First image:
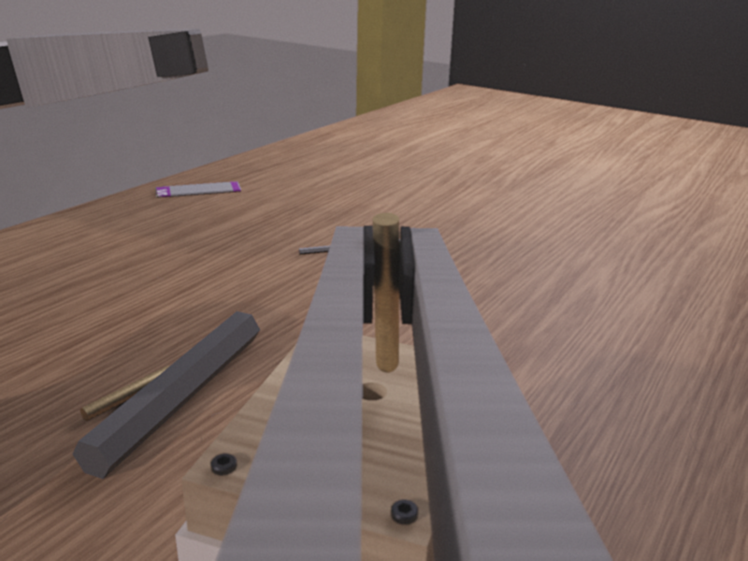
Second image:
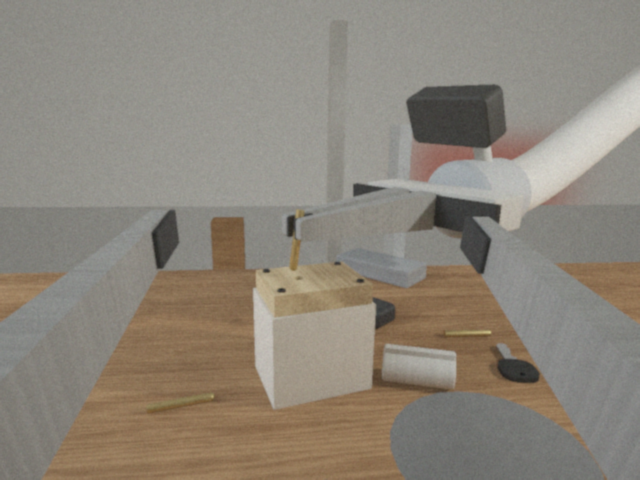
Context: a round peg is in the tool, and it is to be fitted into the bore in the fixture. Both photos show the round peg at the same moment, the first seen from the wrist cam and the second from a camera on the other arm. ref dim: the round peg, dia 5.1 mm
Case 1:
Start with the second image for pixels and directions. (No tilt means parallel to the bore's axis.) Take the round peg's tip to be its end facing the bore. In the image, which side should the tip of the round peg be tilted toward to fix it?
Right
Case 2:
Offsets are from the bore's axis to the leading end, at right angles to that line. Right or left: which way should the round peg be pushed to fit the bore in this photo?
It should be pushed to the right.
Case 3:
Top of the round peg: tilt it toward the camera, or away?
Toward
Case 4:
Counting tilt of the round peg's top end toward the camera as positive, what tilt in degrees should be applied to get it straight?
2°
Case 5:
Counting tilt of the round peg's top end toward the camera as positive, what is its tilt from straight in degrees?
-2°
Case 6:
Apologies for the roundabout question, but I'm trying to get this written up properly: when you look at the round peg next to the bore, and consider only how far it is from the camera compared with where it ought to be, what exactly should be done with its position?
Move it closer to the camera
